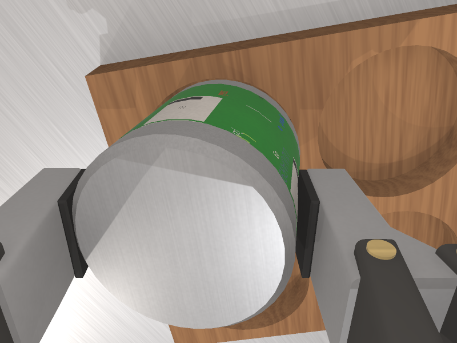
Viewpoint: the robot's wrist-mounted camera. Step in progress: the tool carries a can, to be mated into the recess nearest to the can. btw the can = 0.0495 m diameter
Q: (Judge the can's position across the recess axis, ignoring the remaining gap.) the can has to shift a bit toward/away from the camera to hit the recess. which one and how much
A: away, 4 mm
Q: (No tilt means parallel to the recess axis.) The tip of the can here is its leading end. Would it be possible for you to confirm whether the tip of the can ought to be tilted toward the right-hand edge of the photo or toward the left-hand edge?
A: It ought to be tilted toward the left-hand edge.
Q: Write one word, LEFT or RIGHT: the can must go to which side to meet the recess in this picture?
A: LEFT
